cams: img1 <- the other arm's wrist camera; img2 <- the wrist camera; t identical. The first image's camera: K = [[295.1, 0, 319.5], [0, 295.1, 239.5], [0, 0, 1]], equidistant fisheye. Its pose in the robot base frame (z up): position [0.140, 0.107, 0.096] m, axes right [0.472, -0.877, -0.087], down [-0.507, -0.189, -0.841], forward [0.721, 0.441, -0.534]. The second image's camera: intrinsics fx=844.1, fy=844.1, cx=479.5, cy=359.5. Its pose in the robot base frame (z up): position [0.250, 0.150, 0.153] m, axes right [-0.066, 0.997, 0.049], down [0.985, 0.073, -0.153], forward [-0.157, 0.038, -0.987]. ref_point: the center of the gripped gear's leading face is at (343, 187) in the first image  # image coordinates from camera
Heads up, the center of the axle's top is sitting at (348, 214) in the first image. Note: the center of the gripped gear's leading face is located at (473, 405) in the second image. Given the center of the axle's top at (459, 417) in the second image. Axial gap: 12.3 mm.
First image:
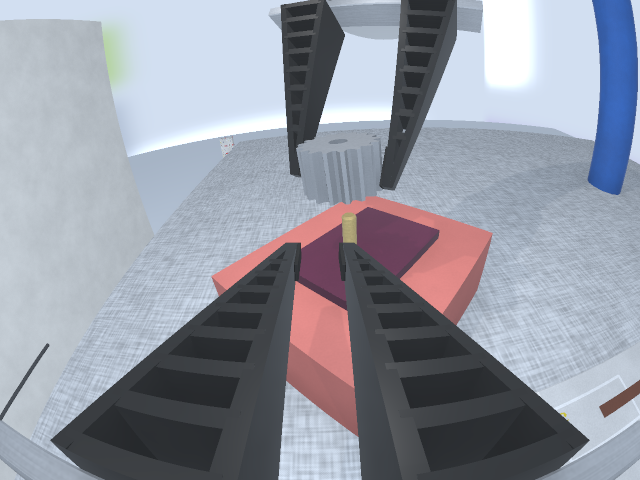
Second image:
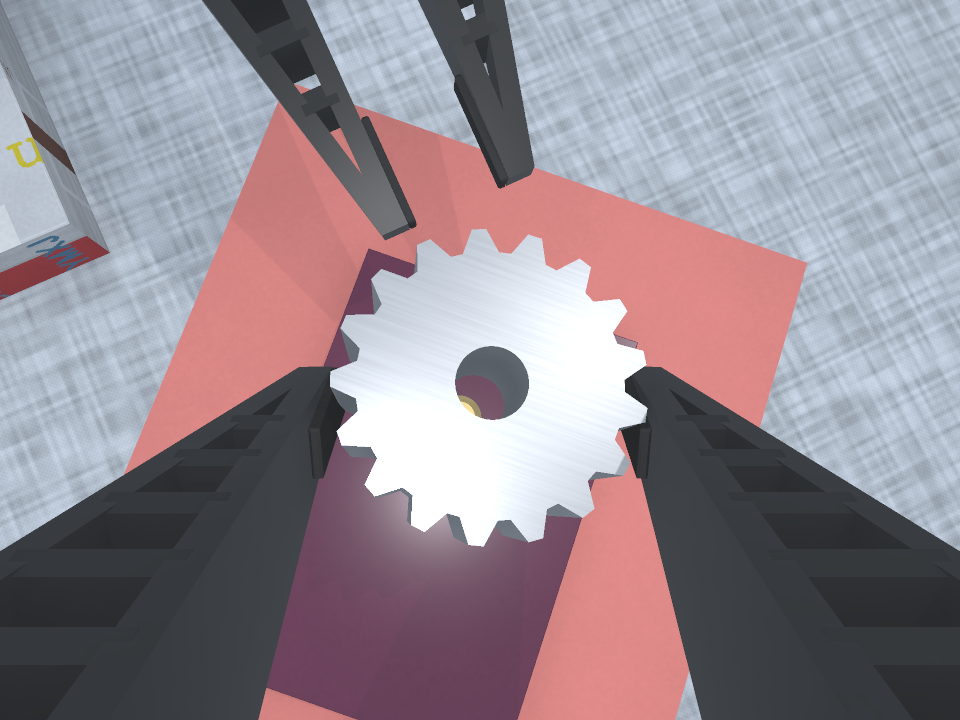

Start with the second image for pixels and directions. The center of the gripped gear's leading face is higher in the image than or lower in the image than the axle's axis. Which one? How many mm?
higher, 0.4 mm
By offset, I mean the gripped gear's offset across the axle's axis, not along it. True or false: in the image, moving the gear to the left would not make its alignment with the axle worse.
True
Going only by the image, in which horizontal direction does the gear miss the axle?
Rightward
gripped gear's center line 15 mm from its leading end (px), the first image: (339, 152)
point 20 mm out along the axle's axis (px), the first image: (346, 169)
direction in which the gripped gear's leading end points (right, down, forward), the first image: [0.14, 0.84, 0.52]
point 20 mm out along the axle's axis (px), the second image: (463, 401)
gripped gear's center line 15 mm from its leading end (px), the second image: (487, 388)
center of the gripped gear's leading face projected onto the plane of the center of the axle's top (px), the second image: (469, 414)
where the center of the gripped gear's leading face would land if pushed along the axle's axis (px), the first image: (345, 214)
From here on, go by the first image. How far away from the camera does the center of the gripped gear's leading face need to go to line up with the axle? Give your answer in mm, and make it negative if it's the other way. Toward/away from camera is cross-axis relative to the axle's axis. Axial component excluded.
-0.2
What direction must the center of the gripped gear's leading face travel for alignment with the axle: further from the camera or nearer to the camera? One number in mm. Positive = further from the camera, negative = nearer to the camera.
-0.2
